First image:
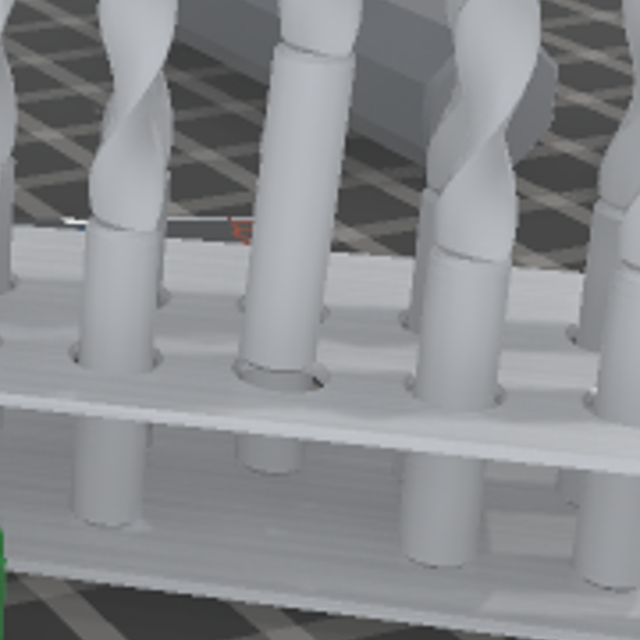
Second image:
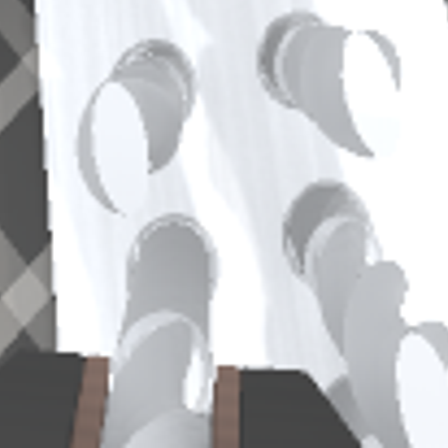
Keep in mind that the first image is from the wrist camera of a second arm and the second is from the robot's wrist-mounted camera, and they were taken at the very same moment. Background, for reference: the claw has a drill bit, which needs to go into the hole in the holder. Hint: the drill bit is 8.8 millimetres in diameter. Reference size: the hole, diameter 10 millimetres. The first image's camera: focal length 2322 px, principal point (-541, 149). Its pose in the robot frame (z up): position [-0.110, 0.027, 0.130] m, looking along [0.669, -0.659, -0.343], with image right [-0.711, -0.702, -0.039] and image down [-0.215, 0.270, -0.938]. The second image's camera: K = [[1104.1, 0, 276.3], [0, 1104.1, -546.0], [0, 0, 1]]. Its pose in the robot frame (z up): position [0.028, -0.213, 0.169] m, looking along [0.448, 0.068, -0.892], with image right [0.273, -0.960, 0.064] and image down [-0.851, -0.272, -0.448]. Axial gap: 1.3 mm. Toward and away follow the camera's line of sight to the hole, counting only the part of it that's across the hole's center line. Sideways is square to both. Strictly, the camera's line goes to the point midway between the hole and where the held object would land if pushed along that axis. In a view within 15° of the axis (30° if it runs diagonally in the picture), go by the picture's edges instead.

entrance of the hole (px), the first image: (281, 371)
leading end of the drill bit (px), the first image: (275, 360)
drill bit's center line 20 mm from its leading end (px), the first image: (295, 206)
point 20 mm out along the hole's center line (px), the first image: (295, 217)
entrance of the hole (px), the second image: (172, 270)
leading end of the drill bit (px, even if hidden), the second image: (172, 264)
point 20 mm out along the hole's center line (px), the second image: (168, 310)
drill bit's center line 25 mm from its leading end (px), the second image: (166, 326)
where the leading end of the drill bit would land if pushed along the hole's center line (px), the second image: (172, 262)
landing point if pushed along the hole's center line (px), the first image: (275, 370)
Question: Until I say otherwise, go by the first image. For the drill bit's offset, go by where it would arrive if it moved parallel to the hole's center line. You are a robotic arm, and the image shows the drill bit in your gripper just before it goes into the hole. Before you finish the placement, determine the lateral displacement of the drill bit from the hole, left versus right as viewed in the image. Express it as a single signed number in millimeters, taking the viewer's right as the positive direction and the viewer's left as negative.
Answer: -0.7 mm
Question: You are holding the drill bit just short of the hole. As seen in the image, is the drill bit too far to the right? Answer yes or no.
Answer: No
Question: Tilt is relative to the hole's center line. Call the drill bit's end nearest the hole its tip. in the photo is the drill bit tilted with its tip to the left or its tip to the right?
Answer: left
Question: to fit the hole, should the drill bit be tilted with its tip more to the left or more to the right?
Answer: right
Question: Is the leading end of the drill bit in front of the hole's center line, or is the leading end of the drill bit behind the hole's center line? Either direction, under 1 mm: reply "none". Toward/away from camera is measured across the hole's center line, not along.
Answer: none
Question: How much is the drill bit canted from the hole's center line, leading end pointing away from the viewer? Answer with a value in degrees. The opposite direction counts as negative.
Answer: +0.3
